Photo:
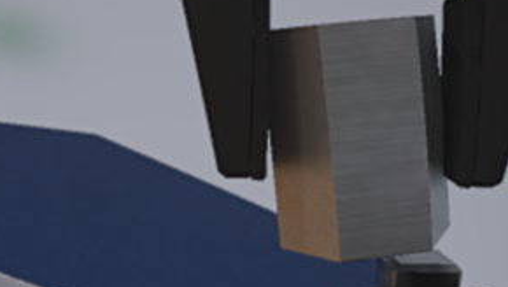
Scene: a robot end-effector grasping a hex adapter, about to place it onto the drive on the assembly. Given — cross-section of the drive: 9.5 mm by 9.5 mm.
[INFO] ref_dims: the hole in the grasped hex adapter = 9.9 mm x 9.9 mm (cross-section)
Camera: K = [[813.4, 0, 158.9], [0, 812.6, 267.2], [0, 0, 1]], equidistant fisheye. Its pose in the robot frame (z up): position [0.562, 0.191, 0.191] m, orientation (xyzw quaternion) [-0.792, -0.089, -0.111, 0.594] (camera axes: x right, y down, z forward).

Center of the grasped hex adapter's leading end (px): (367, 238)
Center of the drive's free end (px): (419, 255)
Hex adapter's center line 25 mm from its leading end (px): (350, 47)
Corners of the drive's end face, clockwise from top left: (383, 248), (438, 249), (457, 264), (399, 263)
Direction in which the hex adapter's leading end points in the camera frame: [0.13, 0.95, 0.27]
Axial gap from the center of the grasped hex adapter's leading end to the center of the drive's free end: 1.8 mm
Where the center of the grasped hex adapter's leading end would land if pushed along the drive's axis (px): (366, 251)
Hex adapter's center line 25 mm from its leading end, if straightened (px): (378, 46)
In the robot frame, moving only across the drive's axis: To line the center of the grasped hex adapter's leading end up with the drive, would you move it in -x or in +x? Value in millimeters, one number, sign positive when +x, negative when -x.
6.7
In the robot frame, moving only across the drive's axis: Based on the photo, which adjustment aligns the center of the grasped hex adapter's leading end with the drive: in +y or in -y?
-y
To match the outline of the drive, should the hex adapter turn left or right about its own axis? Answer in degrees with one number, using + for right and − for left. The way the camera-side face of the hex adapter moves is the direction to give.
0
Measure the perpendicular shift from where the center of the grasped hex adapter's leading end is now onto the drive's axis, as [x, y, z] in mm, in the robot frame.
[6.7, -1.8, 1.9]
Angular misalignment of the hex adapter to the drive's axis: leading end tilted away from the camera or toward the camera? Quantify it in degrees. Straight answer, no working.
Away, 3°
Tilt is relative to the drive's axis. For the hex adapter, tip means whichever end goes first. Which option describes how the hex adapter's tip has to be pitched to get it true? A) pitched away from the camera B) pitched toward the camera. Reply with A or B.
B
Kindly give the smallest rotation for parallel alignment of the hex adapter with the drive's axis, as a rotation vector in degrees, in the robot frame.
[0, 9, 0]
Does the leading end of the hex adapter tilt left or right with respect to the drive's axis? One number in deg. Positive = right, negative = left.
8
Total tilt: 9°
